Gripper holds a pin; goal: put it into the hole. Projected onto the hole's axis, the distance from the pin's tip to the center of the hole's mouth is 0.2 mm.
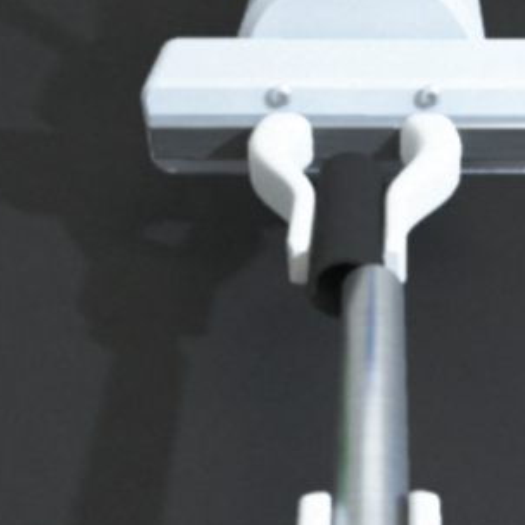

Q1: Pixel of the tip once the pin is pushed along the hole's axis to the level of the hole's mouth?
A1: x=373, y=289

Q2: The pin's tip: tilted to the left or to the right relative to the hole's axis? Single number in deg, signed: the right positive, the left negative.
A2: 0

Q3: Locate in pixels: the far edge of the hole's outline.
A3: x=345, y=314

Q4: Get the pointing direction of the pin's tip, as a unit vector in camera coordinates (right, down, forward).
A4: [-0.02, -0.61, 0.79]

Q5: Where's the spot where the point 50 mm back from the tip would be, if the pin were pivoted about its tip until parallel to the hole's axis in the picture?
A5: x=370, y=491

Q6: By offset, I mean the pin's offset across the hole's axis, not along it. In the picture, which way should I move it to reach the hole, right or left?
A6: left

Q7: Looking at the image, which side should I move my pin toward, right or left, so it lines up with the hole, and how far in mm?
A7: Left, 5.0 mm

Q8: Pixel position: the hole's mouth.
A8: x=345, y=289

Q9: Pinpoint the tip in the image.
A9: x=373, y=290

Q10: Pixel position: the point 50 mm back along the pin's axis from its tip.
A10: x=370, y=491
